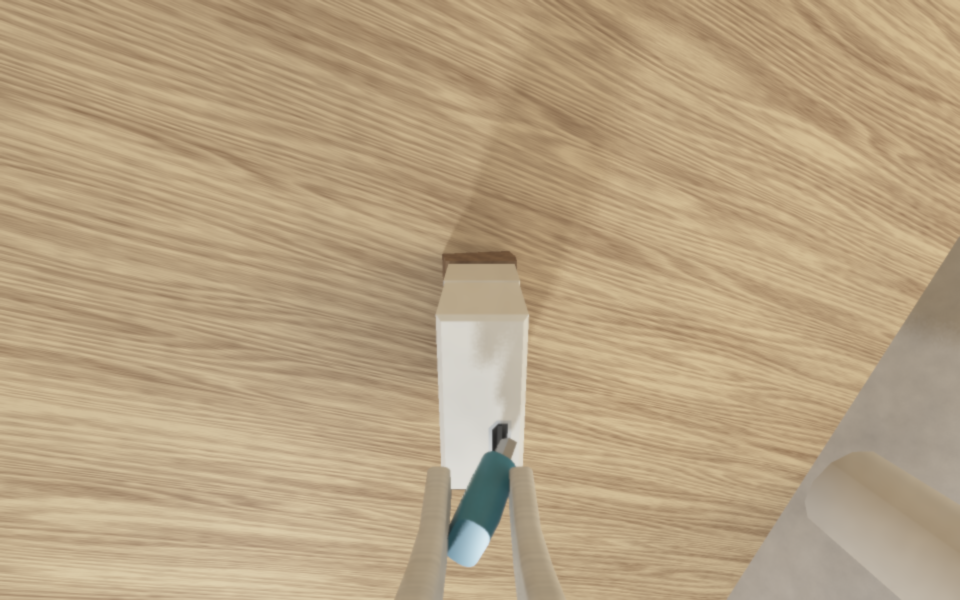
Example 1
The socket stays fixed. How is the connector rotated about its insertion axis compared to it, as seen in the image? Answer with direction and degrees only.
clockwise 22 degrees
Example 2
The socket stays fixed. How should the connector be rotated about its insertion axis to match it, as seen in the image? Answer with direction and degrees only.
counterclockwise 22 degrees
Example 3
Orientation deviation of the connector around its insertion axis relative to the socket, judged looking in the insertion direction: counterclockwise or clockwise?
clockwise
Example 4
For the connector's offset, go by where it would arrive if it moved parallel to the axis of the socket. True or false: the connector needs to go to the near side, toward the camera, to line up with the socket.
False
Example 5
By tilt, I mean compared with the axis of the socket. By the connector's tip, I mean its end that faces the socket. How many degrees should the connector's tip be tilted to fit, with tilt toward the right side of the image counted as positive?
-18°
